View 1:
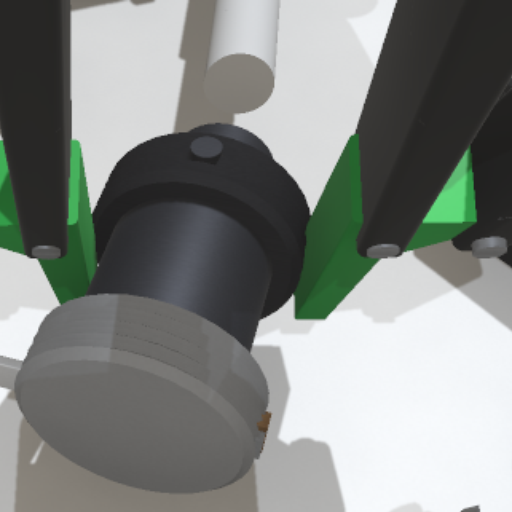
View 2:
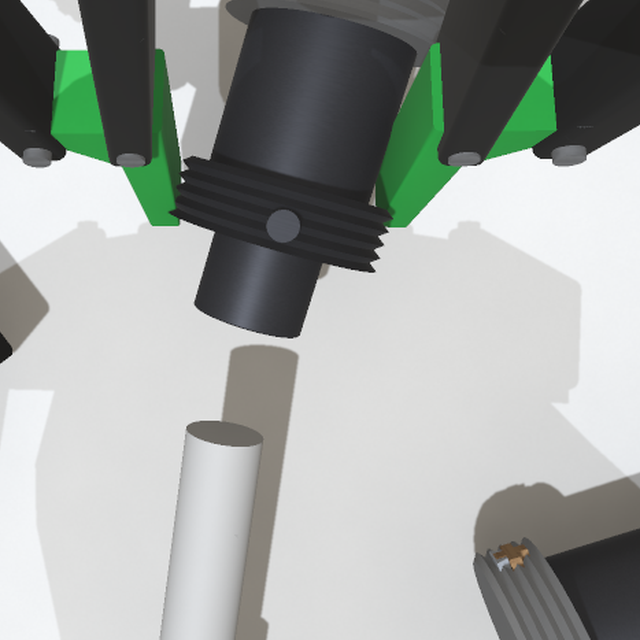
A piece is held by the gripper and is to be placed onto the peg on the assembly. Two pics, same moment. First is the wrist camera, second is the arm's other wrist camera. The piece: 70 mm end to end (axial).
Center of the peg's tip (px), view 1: [238, 84]
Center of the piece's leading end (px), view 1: [223, 166]
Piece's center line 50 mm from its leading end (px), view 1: [159, 344]
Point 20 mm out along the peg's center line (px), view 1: [232, 143]
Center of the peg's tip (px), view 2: [224, 433]
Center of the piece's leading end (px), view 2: [246, 319]
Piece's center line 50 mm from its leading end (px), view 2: [320, 73]
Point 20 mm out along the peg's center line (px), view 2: [237, 336]
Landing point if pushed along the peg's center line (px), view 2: [231, 428]
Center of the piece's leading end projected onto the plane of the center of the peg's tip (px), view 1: [230, 97]
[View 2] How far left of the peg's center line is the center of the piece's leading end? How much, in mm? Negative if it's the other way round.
-1
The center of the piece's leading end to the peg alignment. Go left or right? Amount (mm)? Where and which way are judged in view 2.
Left, 1 mm
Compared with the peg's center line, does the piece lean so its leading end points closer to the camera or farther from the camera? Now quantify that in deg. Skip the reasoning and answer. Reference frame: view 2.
Farther, 1°
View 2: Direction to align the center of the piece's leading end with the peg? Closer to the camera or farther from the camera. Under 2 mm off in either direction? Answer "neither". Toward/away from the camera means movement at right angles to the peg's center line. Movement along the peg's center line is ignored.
Closer
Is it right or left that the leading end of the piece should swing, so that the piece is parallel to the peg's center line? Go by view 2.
Right
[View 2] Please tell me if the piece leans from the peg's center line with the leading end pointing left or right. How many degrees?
Left, 9°
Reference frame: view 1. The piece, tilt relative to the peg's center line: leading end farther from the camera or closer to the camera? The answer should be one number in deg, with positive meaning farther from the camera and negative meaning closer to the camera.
1
